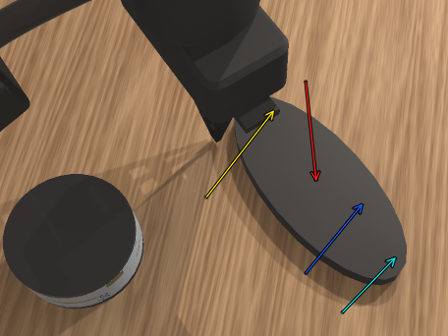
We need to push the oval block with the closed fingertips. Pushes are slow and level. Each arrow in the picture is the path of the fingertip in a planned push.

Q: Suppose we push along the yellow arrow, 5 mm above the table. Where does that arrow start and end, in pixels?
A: From [206, 197] to [273, 111]

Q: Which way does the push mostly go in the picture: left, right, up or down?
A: up

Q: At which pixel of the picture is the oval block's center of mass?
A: [316, 186]

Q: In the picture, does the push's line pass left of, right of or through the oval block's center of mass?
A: Left of it

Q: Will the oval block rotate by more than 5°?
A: Yes.
